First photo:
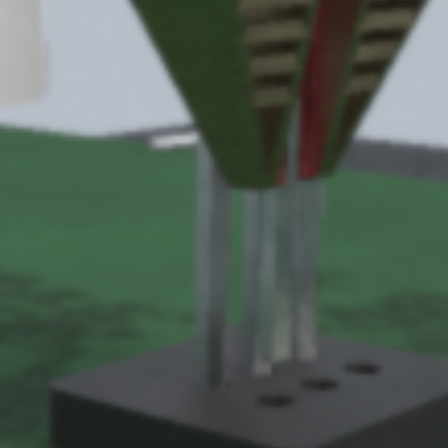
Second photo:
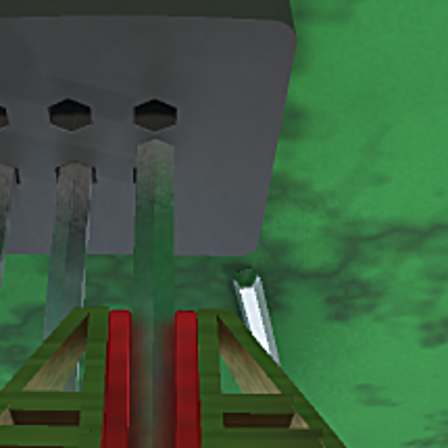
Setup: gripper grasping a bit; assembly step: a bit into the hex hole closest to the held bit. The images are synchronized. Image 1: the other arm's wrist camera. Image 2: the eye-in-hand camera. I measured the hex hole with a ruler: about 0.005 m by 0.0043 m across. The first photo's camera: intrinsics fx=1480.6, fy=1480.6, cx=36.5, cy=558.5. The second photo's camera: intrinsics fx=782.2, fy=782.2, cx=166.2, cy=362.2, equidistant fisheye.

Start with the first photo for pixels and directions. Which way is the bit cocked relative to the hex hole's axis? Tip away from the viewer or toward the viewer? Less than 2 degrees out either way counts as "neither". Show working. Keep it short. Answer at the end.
If it were straight, the bit would be seen about 75° from end-on
It's seen about 75° from end-on
Its back end leans 75 - 75 = 0°
Final answer: neither
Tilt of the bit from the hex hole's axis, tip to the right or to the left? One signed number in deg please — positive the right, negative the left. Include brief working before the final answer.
Tip at x=274, y=358
10 mm back along its center line: x=277, y=271
If it were straight, that would be at x=278, y=271
The difference has a component of 0.8 px to the left
At about 9.07 px/mm, that's 0.8 / 9.07 = 0.1 mm
Its back end leans asin(0.1 / 10) = 1° that way, so its tip points to the right
Final answer: 1
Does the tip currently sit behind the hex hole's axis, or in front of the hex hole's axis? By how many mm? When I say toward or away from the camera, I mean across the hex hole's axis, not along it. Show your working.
The first photo: tip at x=274, y=358, hex hole at x=274, y=400
The second photo: tip at x=155, y=151, hex hole at x=154, y=116
Let g be the gap along the axis, d the offset away from the first photo's camera, and s the offset to the right in the first photo
s ≈ -0.1 mm
In the first photo it looks 4.7 mm out along the axis: 0.96 g + 0.29 d = 4.7
In the second photo it looks 0.2 mm across the axis (right is positive): -0.8 d - 0.6 s = 0.2
Solving: g = 4.9 mm, d = -0.2 mm
Final answer: in front, 0.2 mm
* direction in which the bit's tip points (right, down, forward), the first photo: [0.03, 0.92, 0.38]
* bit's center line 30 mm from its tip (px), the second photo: x=151, y=430
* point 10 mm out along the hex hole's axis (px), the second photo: x=153, y=188
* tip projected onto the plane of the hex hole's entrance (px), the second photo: x=156, y=116
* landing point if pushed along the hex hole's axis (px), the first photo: x=273, y=400
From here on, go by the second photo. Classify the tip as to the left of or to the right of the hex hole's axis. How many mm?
right, 0.2 mm
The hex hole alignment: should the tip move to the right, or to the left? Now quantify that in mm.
left, 0.2 mm
